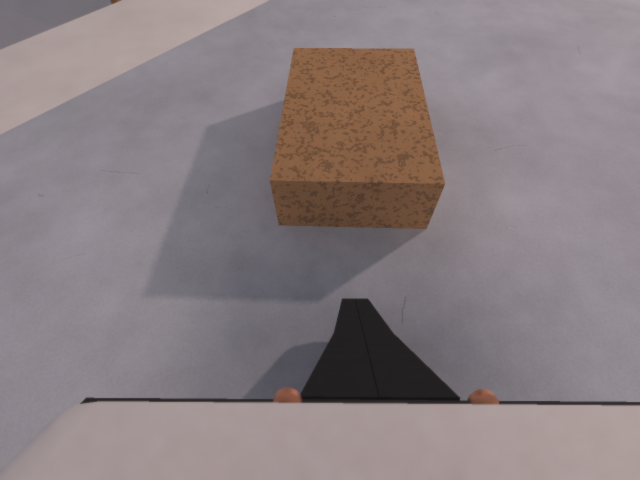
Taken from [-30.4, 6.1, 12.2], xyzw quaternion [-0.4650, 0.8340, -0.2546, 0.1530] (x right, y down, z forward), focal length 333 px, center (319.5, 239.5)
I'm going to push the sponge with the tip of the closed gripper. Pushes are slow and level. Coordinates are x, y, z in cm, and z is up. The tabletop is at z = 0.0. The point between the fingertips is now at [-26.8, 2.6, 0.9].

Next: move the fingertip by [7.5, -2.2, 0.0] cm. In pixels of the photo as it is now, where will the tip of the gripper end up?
[305, 163]

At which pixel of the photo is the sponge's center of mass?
[352, 128]

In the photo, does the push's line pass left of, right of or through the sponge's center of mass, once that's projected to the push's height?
Left of it

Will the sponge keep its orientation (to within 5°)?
No

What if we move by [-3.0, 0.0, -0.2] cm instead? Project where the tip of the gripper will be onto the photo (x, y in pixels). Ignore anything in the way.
[406, 382]
